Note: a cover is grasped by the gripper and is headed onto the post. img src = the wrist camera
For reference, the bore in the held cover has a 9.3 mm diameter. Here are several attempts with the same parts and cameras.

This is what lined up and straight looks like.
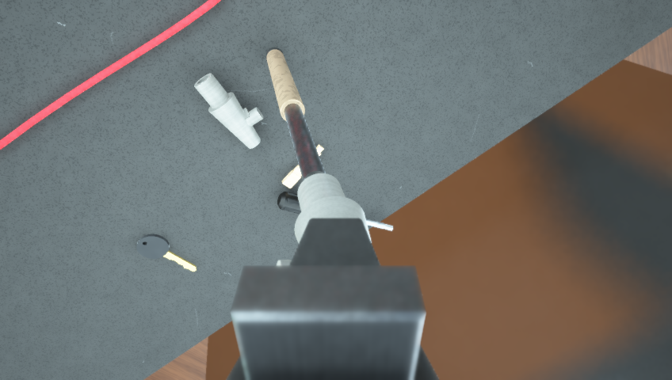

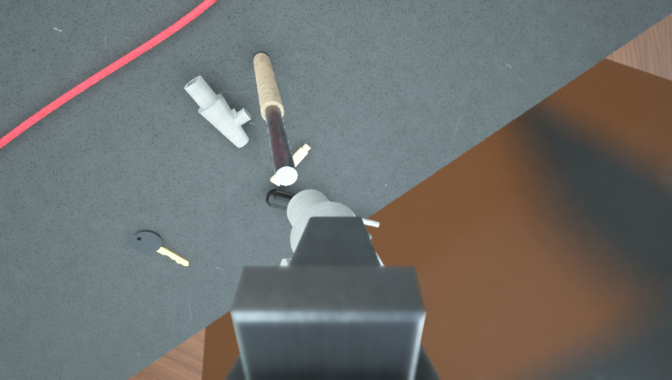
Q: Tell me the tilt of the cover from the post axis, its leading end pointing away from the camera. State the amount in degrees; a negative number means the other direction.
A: 9
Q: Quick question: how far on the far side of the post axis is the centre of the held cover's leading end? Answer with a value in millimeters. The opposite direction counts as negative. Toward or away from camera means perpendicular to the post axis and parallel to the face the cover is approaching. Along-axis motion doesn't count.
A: 1.3

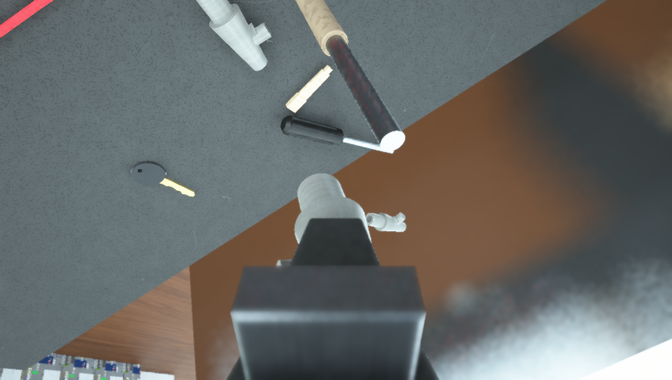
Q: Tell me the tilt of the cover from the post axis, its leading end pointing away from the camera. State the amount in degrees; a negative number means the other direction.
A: 16
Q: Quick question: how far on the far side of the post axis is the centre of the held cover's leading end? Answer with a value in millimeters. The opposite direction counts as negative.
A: 5.1

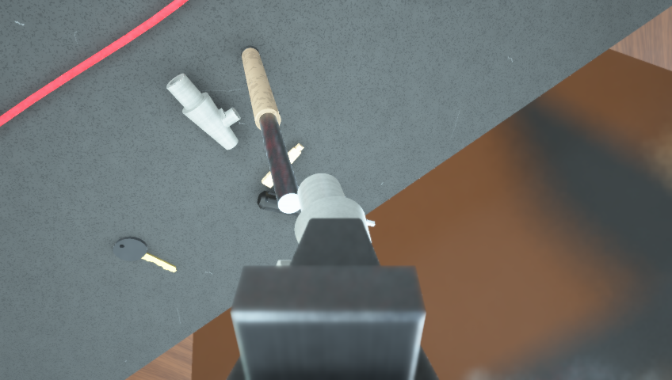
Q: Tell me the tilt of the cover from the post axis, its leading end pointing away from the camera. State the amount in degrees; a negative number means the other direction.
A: 3
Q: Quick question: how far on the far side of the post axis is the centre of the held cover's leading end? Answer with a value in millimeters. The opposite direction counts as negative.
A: -2.6

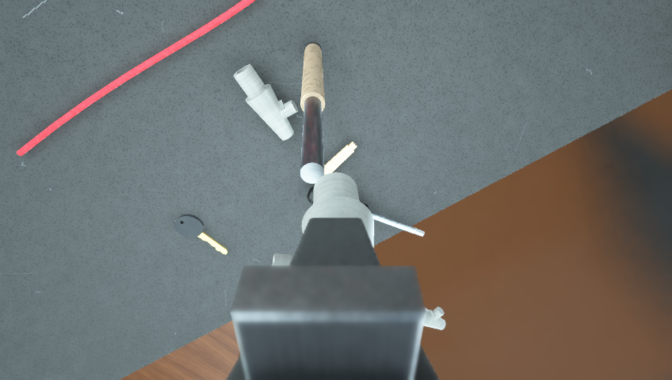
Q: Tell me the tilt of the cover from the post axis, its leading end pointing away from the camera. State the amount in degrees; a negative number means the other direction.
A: 0
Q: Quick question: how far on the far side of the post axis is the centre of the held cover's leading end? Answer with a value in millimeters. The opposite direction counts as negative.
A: 2.8

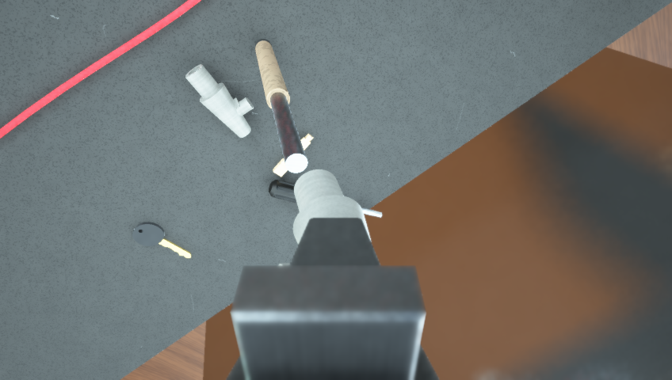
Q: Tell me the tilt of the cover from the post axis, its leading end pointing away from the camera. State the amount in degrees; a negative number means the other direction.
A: -3
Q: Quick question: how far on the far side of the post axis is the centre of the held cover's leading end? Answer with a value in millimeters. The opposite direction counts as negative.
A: -1.5

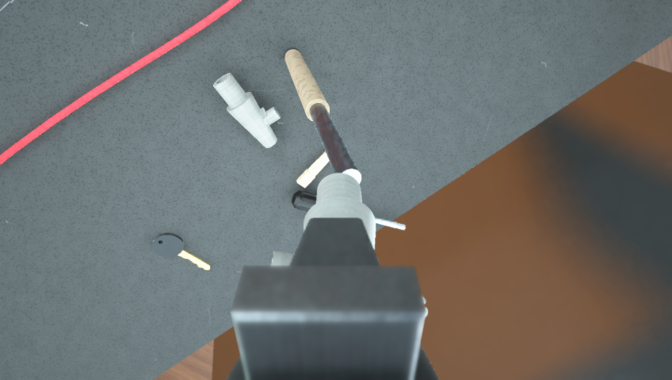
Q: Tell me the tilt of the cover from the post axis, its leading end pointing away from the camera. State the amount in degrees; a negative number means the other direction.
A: 4
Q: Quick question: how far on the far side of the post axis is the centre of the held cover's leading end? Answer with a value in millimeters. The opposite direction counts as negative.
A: -2.3

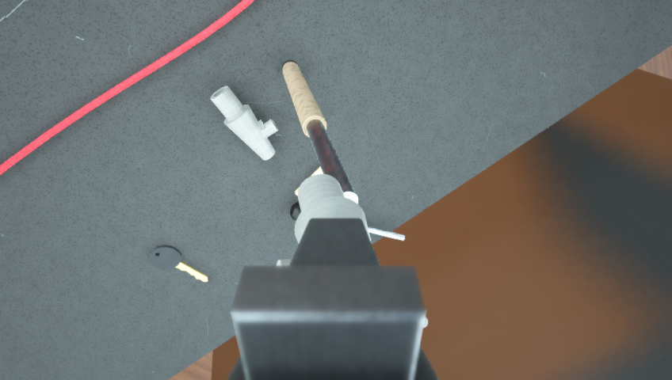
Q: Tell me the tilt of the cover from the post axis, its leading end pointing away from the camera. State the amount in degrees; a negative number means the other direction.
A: 0
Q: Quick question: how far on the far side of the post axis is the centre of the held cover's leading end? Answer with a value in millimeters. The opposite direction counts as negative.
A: -8.4
